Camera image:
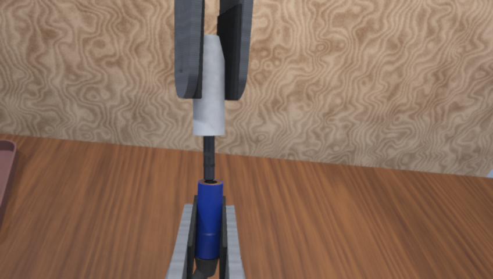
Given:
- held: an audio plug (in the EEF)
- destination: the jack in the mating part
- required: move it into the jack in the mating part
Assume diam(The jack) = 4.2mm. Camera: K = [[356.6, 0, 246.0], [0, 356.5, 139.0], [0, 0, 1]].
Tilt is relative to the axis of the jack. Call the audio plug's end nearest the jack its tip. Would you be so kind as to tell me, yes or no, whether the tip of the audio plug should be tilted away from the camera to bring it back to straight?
Yes

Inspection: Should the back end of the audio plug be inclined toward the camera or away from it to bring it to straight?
The back end should be inclined 4° toward the camera.

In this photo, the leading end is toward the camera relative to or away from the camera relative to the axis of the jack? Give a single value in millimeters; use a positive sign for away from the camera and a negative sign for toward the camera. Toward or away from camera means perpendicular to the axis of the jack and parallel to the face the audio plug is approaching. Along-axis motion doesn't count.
-1.0

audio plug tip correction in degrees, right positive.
-3

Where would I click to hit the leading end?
(209, 180)

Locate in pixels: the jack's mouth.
(210, 182)

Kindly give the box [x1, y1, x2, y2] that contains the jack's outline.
[203, 180, 217, 183]

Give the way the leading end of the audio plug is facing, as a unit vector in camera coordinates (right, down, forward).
[0.00, 1.00, 0.08]

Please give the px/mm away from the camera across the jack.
0.8

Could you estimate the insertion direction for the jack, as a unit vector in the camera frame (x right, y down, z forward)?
[-0.06, 0.99, 0.14]

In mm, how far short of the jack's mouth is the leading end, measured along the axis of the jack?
0.8 mm

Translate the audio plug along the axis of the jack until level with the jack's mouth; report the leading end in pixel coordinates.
(209, 182)
